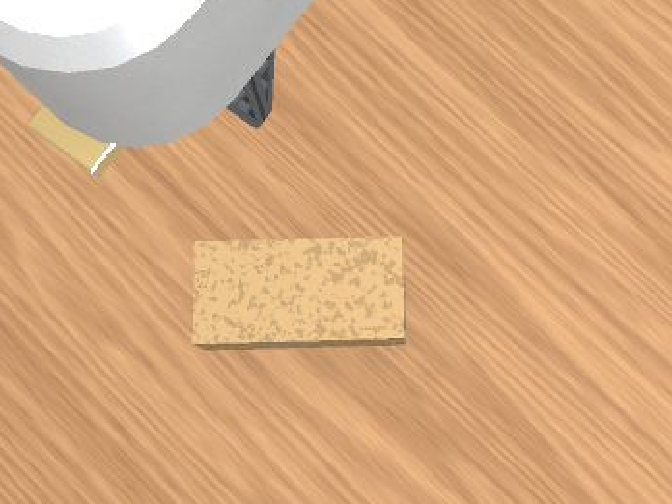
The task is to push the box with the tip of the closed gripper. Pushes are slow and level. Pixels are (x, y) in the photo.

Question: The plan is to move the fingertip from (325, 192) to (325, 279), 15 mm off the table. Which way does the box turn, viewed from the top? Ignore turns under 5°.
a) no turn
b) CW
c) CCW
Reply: b
